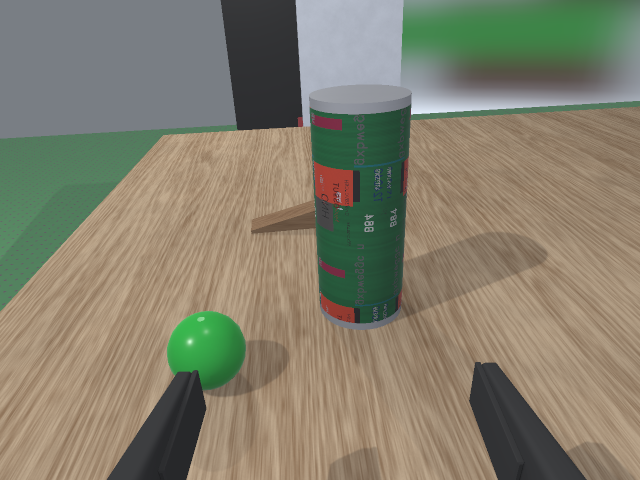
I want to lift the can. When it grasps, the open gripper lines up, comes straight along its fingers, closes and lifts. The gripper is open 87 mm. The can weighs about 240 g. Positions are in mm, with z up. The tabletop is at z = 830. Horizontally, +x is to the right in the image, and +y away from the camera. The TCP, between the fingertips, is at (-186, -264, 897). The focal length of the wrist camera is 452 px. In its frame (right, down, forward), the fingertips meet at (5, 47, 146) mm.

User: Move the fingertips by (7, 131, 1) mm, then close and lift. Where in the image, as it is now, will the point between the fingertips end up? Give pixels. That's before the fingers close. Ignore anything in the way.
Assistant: (341, 213)

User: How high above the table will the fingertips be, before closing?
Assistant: 68 mm

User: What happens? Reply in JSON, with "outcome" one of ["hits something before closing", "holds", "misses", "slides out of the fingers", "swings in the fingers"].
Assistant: {"outcome": "holds"}

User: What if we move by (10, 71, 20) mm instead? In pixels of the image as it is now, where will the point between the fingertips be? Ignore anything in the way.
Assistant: (353, 231)

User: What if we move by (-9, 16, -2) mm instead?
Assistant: (310, 357)
